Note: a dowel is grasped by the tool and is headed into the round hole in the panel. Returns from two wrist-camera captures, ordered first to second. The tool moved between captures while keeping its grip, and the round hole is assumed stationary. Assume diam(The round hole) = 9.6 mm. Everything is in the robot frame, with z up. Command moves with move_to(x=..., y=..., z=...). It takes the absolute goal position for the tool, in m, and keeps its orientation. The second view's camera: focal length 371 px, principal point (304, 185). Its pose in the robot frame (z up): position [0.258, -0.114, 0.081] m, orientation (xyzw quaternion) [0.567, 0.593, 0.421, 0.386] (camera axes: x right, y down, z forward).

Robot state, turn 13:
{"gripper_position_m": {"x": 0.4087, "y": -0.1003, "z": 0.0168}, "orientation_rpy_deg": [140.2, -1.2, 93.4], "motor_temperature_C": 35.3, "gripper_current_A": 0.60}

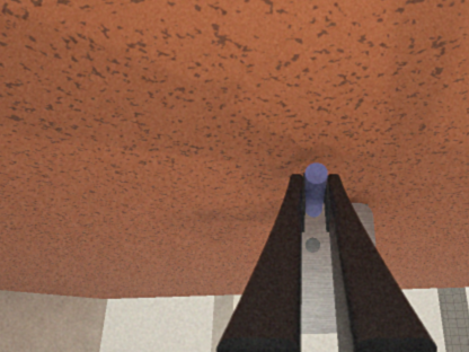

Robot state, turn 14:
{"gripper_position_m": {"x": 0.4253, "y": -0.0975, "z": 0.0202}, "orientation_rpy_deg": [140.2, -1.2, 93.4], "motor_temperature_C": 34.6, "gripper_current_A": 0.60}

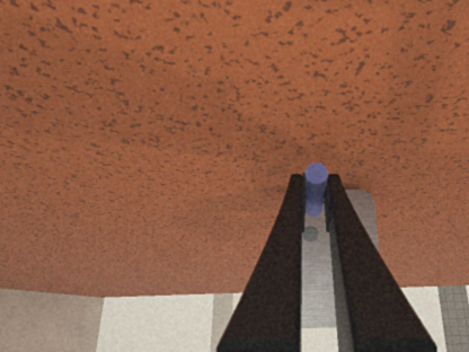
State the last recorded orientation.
[140.2, -1.2, 93.4]
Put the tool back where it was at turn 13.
move_to(x=0.4087, y=-0.1003, z=0.0168)
